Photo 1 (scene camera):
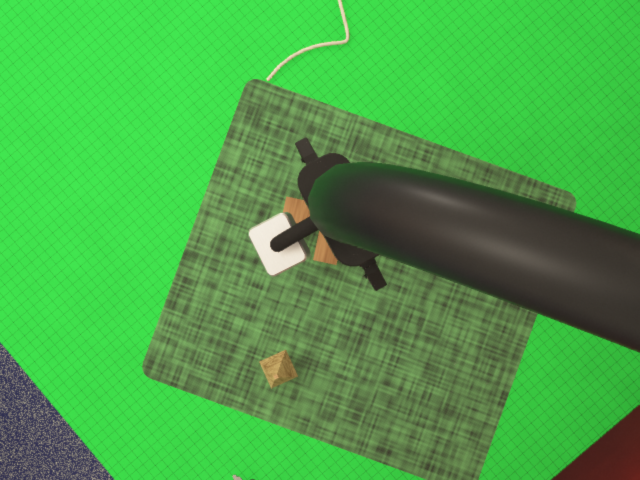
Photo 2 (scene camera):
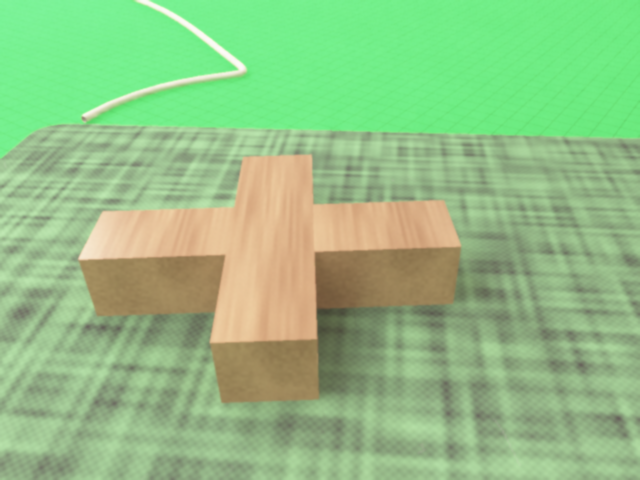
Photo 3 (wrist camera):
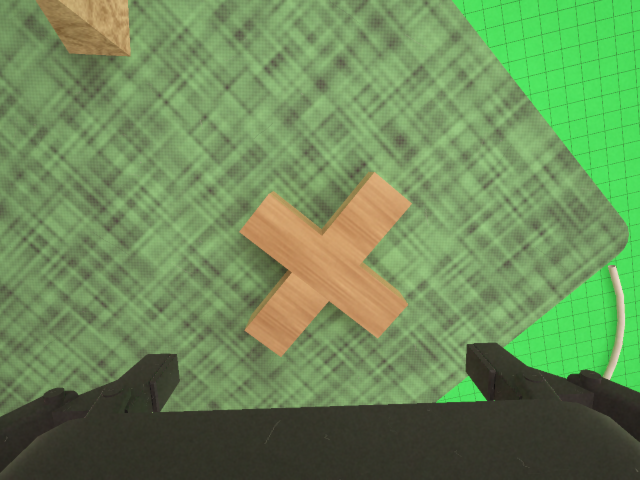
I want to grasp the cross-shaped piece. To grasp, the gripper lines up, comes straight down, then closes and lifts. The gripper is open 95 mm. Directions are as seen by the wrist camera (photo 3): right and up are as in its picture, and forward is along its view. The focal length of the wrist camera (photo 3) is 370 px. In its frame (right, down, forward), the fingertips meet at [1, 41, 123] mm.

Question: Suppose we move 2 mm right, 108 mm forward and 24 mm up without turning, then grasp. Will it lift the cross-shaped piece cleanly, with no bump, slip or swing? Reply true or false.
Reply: true

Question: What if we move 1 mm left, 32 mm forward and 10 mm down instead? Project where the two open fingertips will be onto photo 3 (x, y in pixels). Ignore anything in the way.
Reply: [205, 365] and [432, 357]

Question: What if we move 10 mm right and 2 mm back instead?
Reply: [205, 369] and [497, 359]

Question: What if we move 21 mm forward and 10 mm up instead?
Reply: [200, 322] and [444, 314]

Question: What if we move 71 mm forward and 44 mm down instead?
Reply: [230, 405] and [412, 399]

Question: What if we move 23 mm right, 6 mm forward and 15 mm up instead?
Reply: [251, 319] and [523, 310]

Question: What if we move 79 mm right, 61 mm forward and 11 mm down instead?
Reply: [384, 346] and [576, 340]
